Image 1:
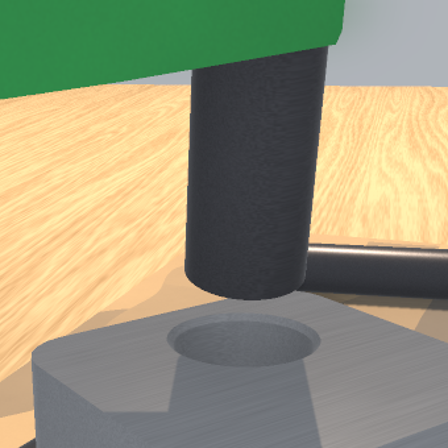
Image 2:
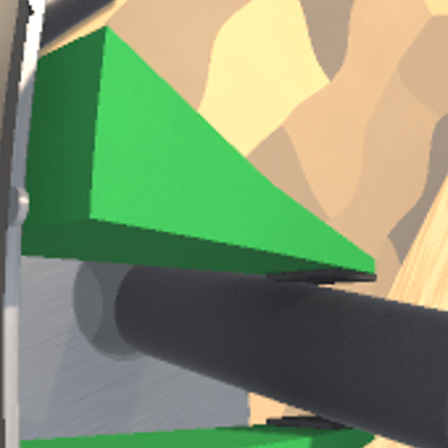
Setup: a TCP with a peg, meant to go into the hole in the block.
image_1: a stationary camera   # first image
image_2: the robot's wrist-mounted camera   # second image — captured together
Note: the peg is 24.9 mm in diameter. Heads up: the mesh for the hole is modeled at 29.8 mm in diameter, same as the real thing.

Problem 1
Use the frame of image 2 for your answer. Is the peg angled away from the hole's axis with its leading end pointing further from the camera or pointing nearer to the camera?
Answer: further

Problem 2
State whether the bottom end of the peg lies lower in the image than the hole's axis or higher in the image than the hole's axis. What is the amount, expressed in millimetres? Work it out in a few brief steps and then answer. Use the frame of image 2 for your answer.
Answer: Leading end at (156, 305), hole at (125, 298)
Gap along the axis ≈ 15.7 mm
Pushed straight in, it lands at (122, 307)
Its miss has a component of 9.4 px toward the bottom of the picture
Scale that way ≈ 3.85 px/mm
Offset = 9.4 / 3.85 = 2.4 mm
So: 2.4 mm lower

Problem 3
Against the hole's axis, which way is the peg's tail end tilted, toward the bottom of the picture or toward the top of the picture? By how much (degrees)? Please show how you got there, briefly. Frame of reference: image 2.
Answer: Leading end at (156, 305)
50 mm back along its center line: (293, 342)
If it were straight, that would be at (298, 295)
The difference has a component of 46.7 px toward the bottom of the picture
At about 4.91 px/mm, that's 46.7 / 4.91 = 9.5 mm
Its tail end leans asin(9.5 / 50) = 11° that way, so its leading end points toward the top of the picture
So: 11° down

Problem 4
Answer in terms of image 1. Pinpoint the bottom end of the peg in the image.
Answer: (244, 270)

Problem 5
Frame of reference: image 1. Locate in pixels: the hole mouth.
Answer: (243, 337)

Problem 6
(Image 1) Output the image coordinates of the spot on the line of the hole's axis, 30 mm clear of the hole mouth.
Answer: (244, 200)

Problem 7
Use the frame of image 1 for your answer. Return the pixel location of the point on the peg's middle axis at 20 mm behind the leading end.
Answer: (250, 180)

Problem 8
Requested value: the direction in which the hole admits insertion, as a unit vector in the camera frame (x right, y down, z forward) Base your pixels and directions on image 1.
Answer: [0.02, 0.96, 0.28]

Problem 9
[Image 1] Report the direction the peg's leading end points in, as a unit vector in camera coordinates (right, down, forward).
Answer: [-0.02, 0.89, 0.46]

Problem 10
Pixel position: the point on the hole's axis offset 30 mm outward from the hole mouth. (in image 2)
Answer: (194, 292)

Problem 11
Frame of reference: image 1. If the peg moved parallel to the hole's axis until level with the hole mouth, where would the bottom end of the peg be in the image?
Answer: (243, 342)
